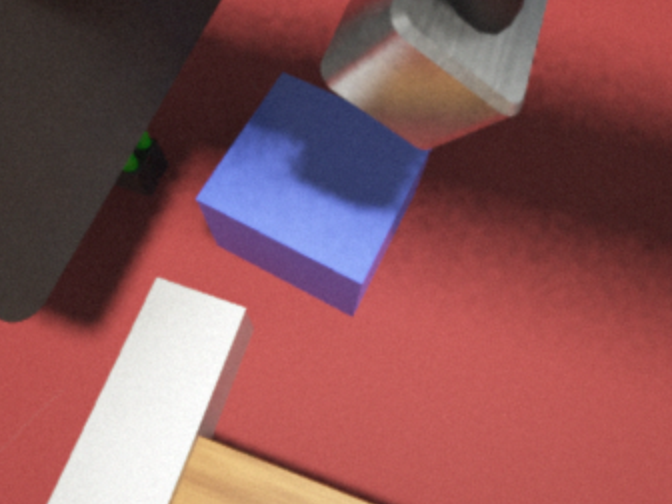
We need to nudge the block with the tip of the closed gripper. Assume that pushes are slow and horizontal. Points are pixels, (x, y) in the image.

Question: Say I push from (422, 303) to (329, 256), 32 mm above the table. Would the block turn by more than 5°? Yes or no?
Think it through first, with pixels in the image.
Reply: In the image, it goes mostly left.
The center of mass is at (318, 196). Projected to the push's height, it's at (318, 177).
The push's line passes below the center of mass.
Pushing left, below the center of mass, turns it clockwise.
Answer: Yes
